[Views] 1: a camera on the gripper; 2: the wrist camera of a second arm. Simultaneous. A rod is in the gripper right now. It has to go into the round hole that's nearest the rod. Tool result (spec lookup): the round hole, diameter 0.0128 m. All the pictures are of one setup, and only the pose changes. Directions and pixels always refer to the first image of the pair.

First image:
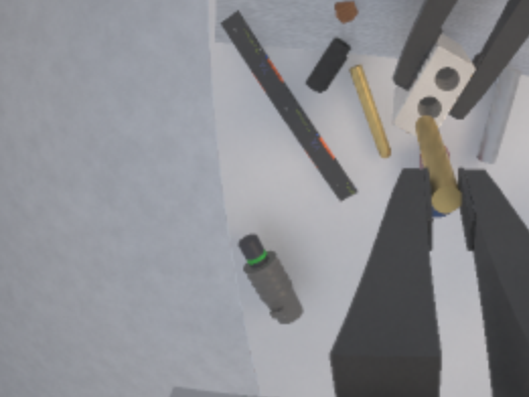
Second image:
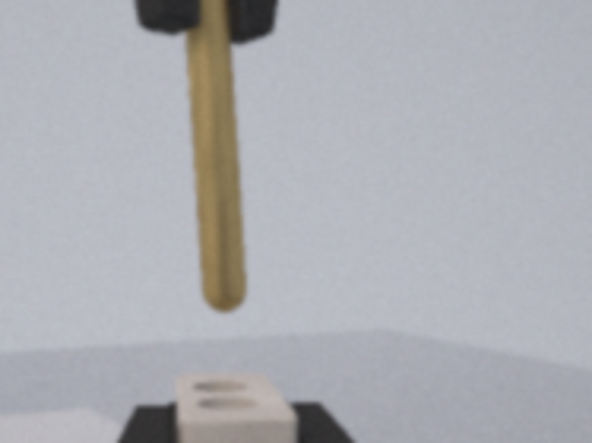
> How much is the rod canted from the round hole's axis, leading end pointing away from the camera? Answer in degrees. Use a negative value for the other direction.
-1

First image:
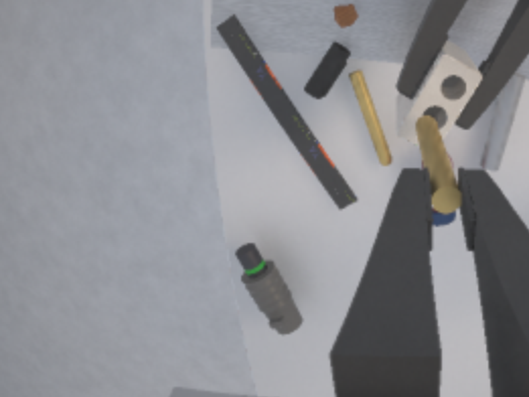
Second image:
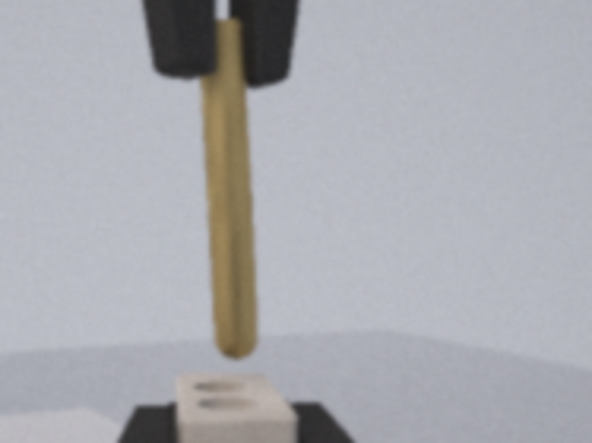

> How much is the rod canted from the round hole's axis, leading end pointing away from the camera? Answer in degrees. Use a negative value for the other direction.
-1

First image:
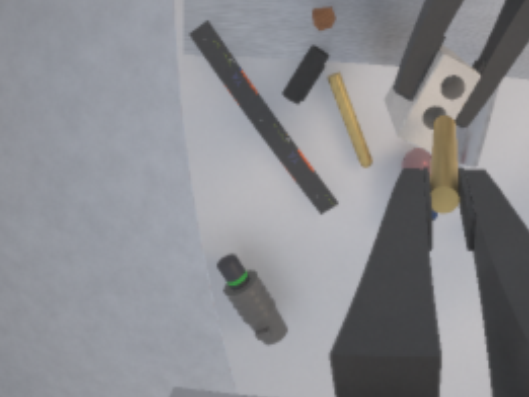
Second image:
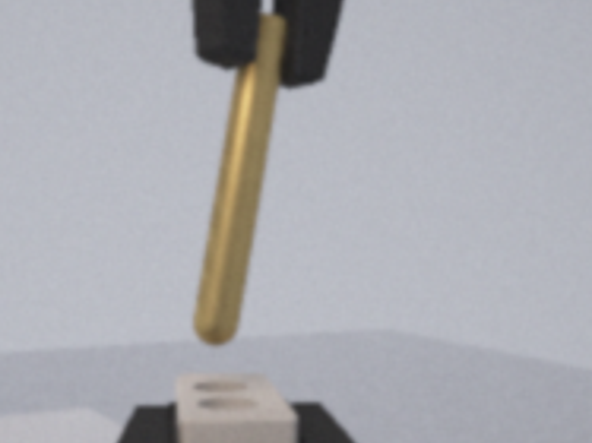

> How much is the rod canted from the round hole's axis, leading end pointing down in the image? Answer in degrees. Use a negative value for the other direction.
0
